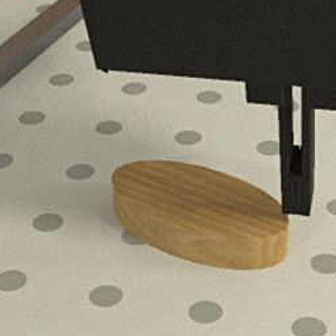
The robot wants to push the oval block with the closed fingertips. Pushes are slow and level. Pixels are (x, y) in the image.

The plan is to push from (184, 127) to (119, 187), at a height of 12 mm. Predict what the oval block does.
It slides, and turns counterclockwise by about 30° (seen from above).
